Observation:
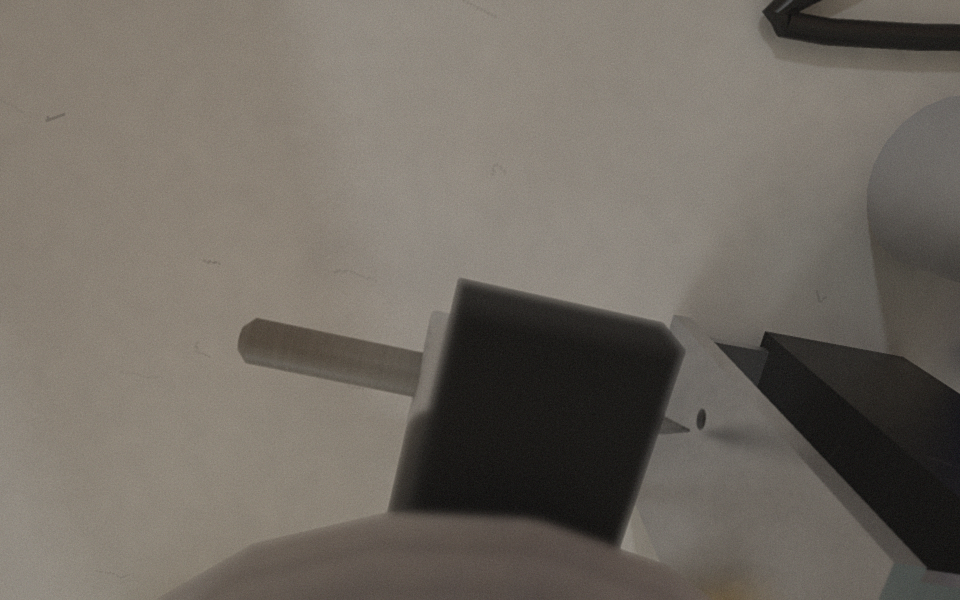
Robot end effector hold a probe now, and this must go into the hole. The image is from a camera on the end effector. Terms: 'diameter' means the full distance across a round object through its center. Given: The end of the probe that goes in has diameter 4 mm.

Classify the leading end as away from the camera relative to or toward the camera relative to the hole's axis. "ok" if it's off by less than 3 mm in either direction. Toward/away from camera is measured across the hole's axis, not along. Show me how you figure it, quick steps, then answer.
Leading end at [689, 430], hole at [701, 419]
Gap along the axis ≈ 1.7 mm
Pushed straight in, it lands at [697, 432]
Its miss has a component of 2.5 px away from the camera
Scale that way ≈ 2.03 px/mm
Offset = 2.5 / 2.03 = 1.2 mm
=> ok
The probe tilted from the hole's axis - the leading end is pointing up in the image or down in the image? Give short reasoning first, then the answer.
Leading end at [689, 430]
50 mm back along its center line: [454, 382]
If it were straight, that would be at [452, 391]
The difference has a component of 8.9 px up in the image
At about 5.03 px/mm, that's 8.9 / 5.03 = 1.8 mm
Its rear end leans asin(1.8 / 50) = 2° that way, so its leading end points down in the image
=> Down
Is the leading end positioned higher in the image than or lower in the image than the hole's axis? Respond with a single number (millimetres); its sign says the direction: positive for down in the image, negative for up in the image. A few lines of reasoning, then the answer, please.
Leading end at [689, 430], hole at [701, 419]
Gap along the axis ≈ 1.7 mm
Pushed straight in, it lands at [697, 432]
Its miss has a component of 13.2 px down in the image
Scale that way ≈ 4.87 px/mm
Offset = 13.2 / 4.87 = 2.7 mm
=> 2.7
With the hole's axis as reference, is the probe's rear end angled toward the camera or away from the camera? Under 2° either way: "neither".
neither
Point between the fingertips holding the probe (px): [442, 373]
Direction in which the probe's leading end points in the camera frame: [0.97, 0.21, 0.10]
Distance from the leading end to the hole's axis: 3.0 mm
